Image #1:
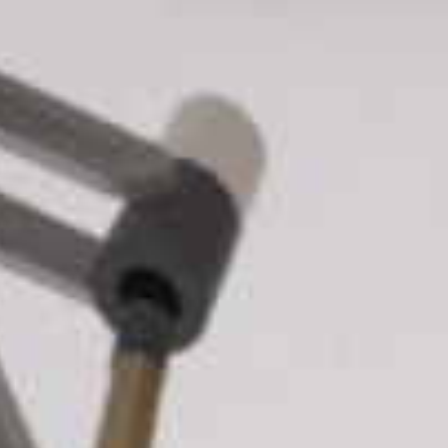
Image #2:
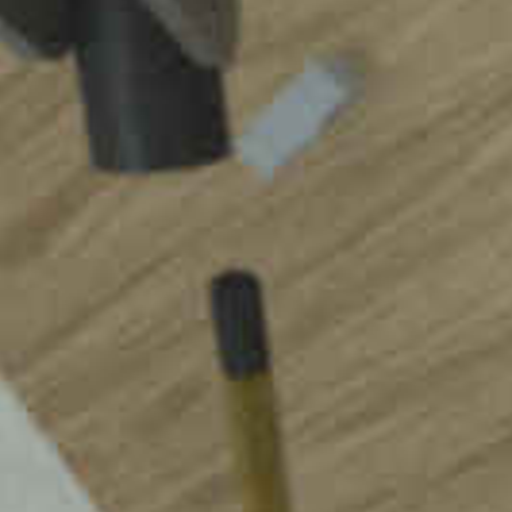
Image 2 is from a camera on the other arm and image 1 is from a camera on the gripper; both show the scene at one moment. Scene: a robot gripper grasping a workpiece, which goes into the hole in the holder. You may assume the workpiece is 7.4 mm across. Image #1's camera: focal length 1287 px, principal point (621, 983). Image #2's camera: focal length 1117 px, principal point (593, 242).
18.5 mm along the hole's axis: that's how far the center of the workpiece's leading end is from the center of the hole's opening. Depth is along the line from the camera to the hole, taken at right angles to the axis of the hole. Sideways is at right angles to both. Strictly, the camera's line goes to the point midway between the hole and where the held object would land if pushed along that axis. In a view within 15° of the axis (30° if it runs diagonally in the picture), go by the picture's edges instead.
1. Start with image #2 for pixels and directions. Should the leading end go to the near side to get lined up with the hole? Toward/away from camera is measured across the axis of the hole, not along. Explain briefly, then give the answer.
Image #2: leading end at (232, 277), hole at (163, 158)
Image #1: leading end at (147, 321), hole at (149, 298)
Let g be the gap along the axis, d the offset away from image #2's camera, and s the offset to the right in image #2
s ≈ 7.1 mm
In image #2 it looks 17.7 mm out along the axis: 0.98 g - 0.2 d = 17.7
In image #1 it looks 1.0 mm across the axis (right is positive): 0.98 d - 0.2 s = 1.0
Solving: g = 18.6 mm, d = 2.5 mm
Answer: Yes
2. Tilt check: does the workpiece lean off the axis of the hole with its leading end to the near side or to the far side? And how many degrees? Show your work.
Leading end at (232, 277)
30 mm back along its center line: (259, 453)
If it were straight, that would be at (255, 465)
The difference has a component of 9.9 px to the far side
At about 2.96 px/mm, that's 9.9 / 2.96 = 3.3 mm
Its rear end leans asin(3.3 / 30) = 6° that way, so its leading end points to the near side
Answer: 6° to the near side
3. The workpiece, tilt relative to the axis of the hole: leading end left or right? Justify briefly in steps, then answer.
Leading end at (232, 277)
30 mm back along its center line: (259, 453)
If it were straight, that would be at (255, 465)
The difference has a component of 6.0 px right
At about 6.9 px/mm, that's 6.0 / 6.9 = 0.9 mm
Its rear end leans asin(0.9 / 30) = 2° that way, so its leading end points left
Answer: Left
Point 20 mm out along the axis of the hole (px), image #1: (119, 363)
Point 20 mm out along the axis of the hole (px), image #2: (181, 298)
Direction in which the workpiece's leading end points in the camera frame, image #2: [0.00, -0.92, -0.40]
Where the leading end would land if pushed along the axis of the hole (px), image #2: (217, 150)
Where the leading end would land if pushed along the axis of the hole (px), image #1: (173, 263)
